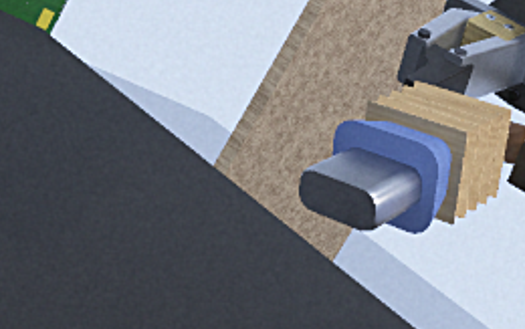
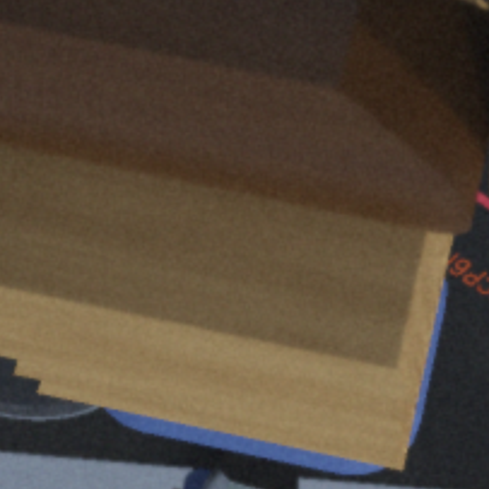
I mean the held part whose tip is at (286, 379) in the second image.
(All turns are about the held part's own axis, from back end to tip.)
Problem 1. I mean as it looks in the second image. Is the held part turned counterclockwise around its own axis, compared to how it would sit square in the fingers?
No

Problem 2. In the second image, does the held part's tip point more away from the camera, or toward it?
Away
